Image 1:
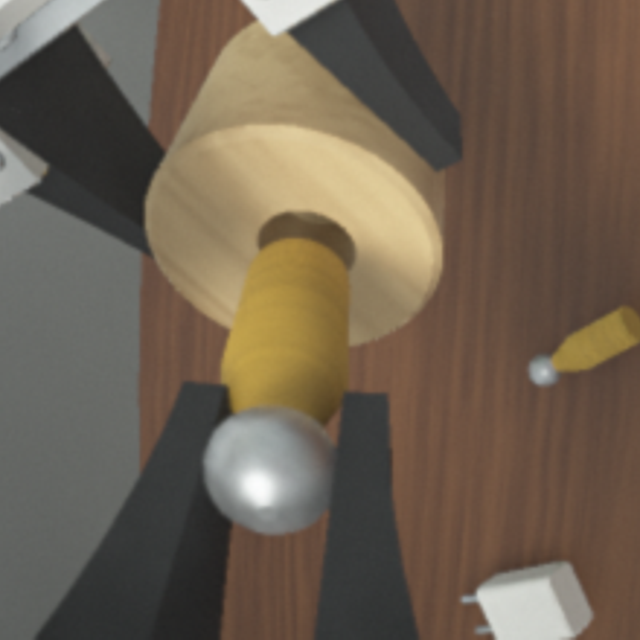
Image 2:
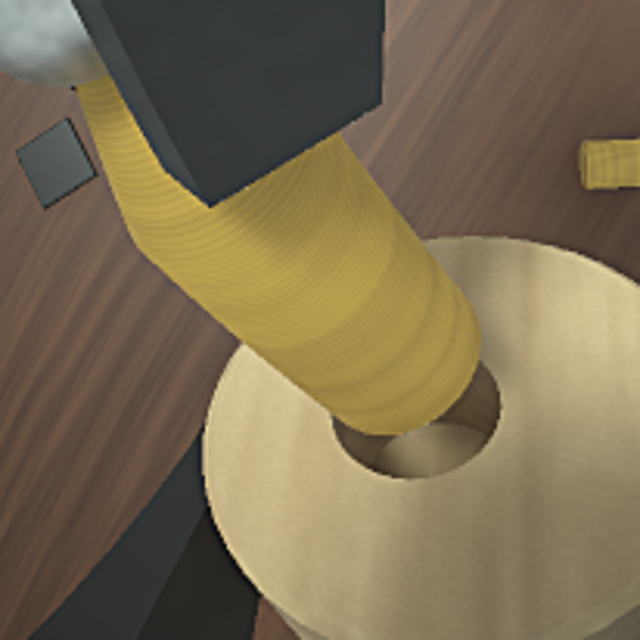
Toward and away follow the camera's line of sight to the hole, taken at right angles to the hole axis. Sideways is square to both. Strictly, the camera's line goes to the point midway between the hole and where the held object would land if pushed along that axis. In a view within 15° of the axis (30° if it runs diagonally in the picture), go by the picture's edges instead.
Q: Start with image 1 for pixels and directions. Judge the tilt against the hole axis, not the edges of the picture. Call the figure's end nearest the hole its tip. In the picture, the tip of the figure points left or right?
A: left

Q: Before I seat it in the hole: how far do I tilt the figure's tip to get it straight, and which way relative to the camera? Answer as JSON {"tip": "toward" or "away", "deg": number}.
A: {"tip": "toward", "deg": 19}

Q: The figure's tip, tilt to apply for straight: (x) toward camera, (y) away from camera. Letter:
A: x

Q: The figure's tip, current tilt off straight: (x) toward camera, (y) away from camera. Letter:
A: y
